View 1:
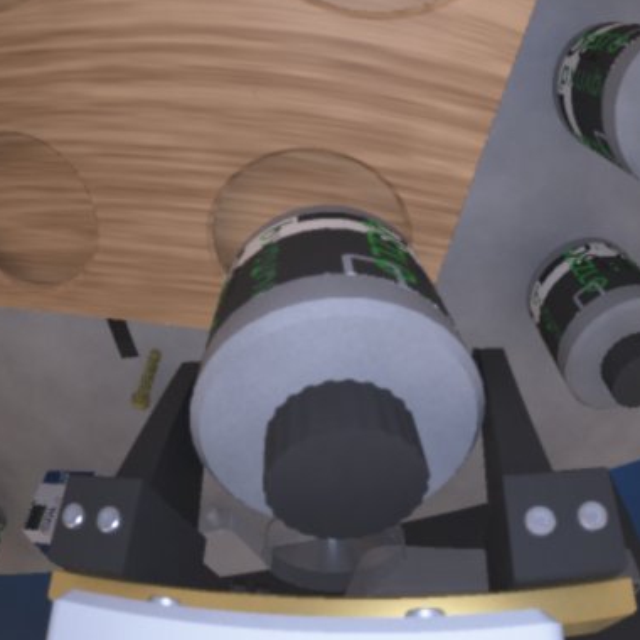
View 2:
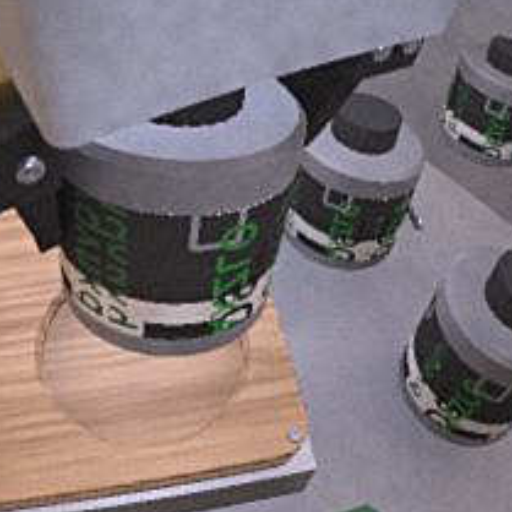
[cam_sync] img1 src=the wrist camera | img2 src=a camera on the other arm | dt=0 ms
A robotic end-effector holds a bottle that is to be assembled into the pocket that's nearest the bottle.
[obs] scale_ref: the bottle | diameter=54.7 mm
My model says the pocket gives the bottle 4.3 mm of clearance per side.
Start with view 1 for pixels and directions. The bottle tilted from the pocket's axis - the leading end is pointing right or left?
left
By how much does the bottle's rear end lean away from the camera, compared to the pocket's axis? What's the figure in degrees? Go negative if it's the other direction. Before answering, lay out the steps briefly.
If it were straight, the bottle would be seen about 39° from end-on
It's seen about 27° from end-on
Its rear end leans 39 - 27 = 12° toward the camera, so its leading end points away from the camera
=> -12
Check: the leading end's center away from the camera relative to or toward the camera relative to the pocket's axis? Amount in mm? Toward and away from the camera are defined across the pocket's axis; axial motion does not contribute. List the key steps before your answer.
View 1: leading end at (325, 300), pocket at (307, 245)
View 2: leading end at (165, 281), pocket at (142, 345)
Let g be the gap along the axis, d the offset away from view 1's camera, and s the offset to the right in view 1
s ≈ 7.0 mm
In view 1 it looks 14.0 mm out along the axis: 0.54 g + 0.84 d - 0.03 s = 14.0
In view 2 it looks 17.1 mm out along the axis: 0.45 g - 0.88 d + 0.16 s = 17.1
Solving: g = 30.4 mm, d = -2.6 mm
=> toward, 2.6 mm
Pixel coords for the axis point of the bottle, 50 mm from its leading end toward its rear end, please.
(338, 422)
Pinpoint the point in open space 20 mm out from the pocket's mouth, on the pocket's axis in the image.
(302, 282)
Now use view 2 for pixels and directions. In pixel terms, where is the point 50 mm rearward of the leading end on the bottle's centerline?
(177, 115)
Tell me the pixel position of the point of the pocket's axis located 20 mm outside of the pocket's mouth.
(141, 313)
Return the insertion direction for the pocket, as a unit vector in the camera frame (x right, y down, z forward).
[-0.01, 0.43, 0.90]
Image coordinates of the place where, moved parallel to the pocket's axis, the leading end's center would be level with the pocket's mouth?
(163, 334)
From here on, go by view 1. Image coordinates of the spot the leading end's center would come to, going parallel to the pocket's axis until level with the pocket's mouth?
(330, 241)
